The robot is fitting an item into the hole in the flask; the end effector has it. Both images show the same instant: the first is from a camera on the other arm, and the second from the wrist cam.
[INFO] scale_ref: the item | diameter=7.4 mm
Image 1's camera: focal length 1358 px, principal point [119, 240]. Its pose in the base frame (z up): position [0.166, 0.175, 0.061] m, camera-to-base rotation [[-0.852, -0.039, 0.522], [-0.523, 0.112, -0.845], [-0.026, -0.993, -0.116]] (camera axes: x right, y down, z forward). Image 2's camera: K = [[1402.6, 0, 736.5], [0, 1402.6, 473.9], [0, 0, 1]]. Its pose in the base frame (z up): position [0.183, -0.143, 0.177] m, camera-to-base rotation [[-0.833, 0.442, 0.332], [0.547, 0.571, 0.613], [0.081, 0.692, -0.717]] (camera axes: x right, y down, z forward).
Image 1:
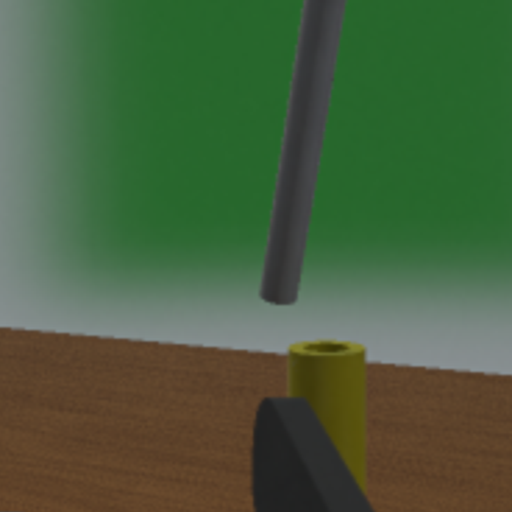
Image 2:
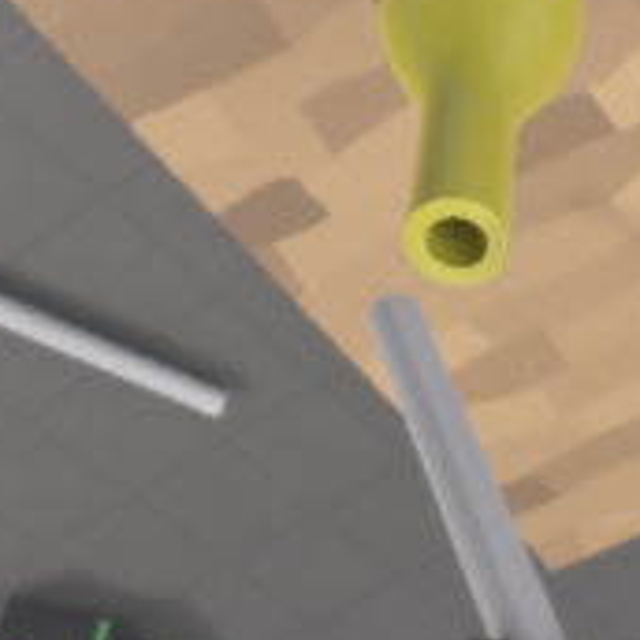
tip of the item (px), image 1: [278, 296]
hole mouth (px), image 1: [326, 347]
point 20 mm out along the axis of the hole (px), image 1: [325, 242]
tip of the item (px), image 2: [394, 315]
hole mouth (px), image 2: [456, 242]
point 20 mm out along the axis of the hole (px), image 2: [446, 331]
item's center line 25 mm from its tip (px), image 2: [441, 429]
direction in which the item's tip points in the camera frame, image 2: [-0.40, -0.65, 0.65]
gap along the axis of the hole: 9.1 mm
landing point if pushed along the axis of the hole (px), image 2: [400, 276]
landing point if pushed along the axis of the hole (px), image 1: [278, 343]
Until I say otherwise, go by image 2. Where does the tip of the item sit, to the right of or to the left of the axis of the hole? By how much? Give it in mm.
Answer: 7.1 mm left
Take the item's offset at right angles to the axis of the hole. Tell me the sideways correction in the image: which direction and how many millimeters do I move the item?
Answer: Right, 7.1 mm
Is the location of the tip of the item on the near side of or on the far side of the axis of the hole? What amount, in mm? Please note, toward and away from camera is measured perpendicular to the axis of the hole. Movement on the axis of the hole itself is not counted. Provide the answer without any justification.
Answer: 7.3 mm to the far side
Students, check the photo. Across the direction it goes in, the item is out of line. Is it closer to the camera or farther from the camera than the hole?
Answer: Farther
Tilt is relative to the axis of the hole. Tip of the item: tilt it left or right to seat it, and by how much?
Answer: Right by 18°
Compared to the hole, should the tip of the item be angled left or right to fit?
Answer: Right.
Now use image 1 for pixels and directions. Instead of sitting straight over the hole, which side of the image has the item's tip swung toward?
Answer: Left
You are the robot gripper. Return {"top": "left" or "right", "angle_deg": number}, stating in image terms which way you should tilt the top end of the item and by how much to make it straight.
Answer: {"top": "left", "angle_deg": 9}
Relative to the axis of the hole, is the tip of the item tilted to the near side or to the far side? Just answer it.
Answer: far side
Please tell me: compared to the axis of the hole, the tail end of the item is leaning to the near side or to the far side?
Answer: near side
